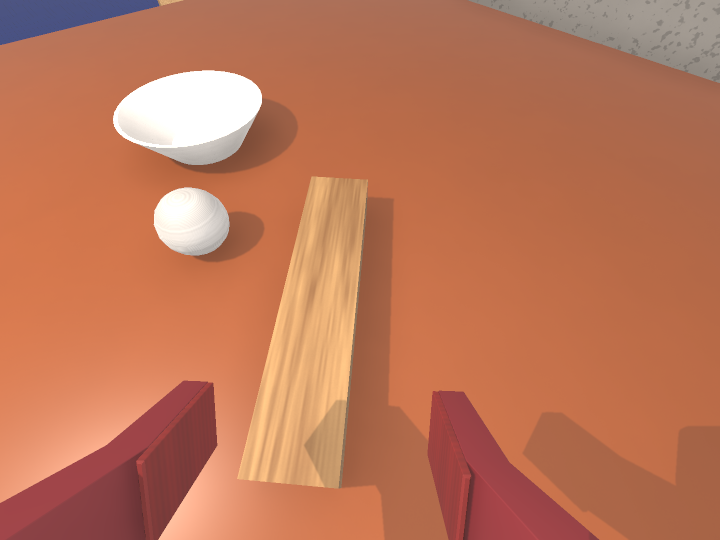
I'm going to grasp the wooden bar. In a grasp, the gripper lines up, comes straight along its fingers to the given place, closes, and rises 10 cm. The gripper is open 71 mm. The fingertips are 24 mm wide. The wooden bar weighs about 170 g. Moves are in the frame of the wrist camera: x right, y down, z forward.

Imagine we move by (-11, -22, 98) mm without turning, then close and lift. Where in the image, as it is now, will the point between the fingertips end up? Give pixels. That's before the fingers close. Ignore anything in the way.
(323, 312)

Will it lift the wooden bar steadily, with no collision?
Yes

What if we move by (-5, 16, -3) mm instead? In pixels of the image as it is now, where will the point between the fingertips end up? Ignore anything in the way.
(304, 473)

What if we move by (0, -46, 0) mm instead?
(322, 279)
